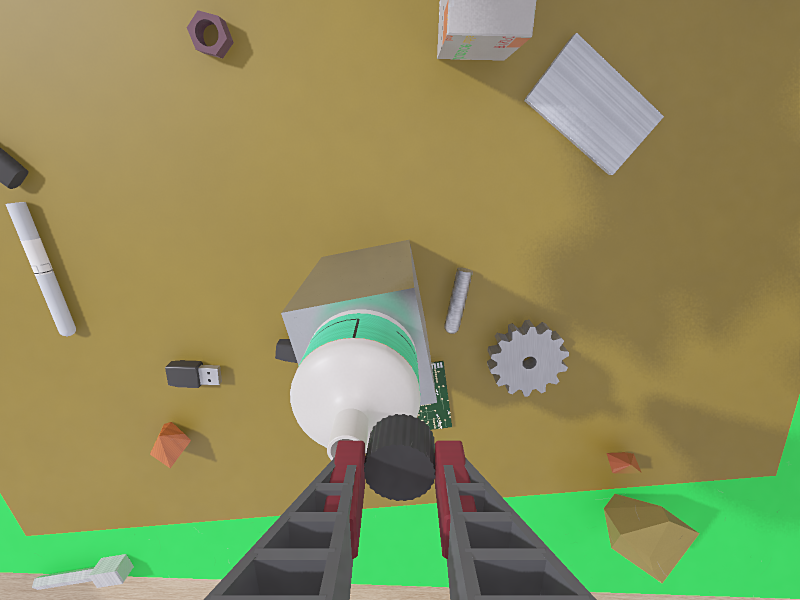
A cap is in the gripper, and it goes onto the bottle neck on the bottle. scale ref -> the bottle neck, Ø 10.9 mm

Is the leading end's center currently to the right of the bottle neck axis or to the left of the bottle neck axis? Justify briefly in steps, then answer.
Leading end at (401, 441), bottle neck at (346, 451)
Gap along the axis ≈ 4.6 mm
Pushed straight on, it lands at (401, 429)
Its miss has a component of 53.3 px to the right
Scale that way ≈ 3.63 px/mm
Offset = 53.3 / 3.63 = 14.7 mm
So: right

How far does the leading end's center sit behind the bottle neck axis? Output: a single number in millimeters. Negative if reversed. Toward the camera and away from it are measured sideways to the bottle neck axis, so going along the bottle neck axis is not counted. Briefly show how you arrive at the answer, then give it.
Leading end at (401, 441), bottle neck at (346, 451)
Gap along the axis ≈ 4.6 mm
Pushed straight on, it lands at (401, 429)
Its miss has a component of 26.6 px toward the viewer
Scale that way ≈ 2.94 px/mm
Offset = 26.6 / 2.94 = 9.0 mm
So: -9.0

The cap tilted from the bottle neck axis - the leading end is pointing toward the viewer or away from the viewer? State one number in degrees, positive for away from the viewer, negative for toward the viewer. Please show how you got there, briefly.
If it were straight, the cap would be seen about 40° from end-on
It's seen about 40° from end-on
Its rear end leans 40 - 40 = 0°
So: 0

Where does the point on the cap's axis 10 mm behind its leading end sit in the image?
(399, 469)

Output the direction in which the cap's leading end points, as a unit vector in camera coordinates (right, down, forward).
[0.06, -0.35, 0.93]

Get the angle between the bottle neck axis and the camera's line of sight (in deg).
42

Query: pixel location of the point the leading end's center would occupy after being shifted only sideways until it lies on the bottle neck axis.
(344, 464)
